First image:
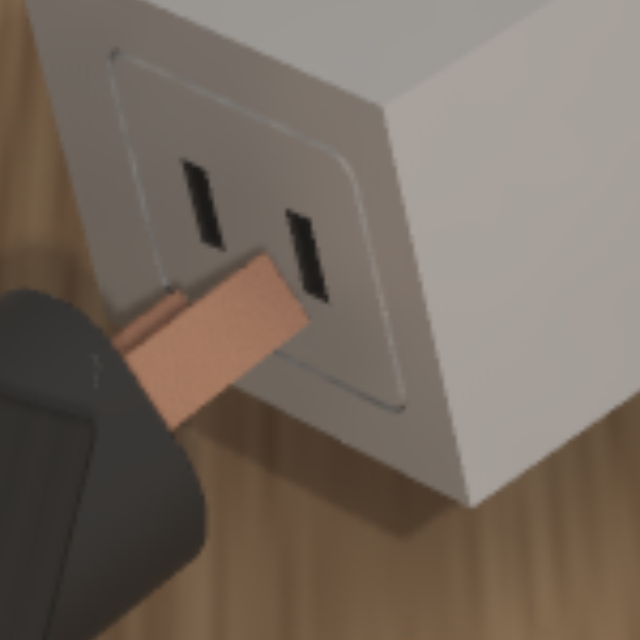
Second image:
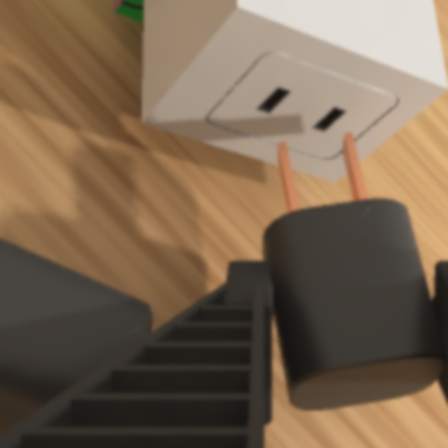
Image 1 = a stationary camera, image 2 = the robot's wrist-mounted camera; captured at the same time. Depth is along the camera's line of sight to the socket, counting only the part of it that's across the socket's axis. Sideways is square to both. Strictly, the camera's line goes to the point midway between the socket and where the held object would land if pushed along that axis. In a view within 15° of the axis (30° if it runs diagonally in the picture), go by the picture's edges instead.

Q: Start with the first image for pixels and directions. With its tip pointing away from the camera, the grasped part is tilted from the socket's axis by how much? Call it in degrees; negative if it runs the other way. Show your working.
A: Tip at (241, 305)
10 mm back along its center line: (150, 375)
If it were straight, that would be at (138, 372)
The difference has a component of 6.6 px toward the camera
At about 5.8 px/mm, that's 6.6 / 5.8 = 1.1 mm
Its back end leans asin(1.1 / 10) = 6° that way, so its tip points away from the camera
Answer: 6
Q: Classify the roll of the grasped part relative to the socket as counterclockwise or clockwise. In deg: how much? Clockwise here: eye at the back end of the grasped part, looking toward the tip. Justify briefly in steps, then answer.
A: Across its tip, its midline runs from (219, 271) to (264, 340)
Matched to the socket, that would run from (234, 271) to (249, 340)
So it's rolled about 32° counterclockwise
Answer: counterclockwise, 32°
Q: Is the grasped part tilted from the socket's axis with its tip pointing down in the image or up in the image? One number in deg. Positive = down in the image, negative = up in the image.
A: -4
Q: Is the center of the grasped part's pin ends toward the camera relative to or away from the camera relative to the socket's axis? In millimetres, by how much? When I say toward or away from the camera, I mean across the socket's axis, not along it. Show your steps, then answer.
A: The first image: tip at (241, 305), socket at (254, 230)
The second image: tip at (314, 144), socket at (301, 110)
Let g be the gap along the axis, d the offset away from the first image's camera, and s the offset downward in the first image
s ≈ 4.3 mm
In the first image it looks 3.8 mm out along the axis: 0.89 g + 0.45 d = 3.8
In the second image it looks 1.8 mm across the axis (right is positive): -1.0 d + 0.01 s = 1.8
Solving: g = 5.2 mm, d = -1.8 mm
Answer: toward, 1.8 mm
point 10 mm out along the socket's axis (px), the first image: (153, 294)
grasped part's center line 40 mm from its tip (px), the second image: (357, 340)
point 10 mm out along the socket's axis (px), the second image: (305, 154)
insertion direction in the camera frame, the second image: [-0.04, -0.87, 0.49]
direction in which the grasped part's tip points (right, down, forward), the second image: [-0.16, -0.89, 0.43]
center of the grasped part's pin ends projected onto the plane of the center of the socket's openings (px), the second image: (312, 122)
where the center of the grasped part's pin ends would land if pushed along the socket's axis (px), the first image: (293, 272)
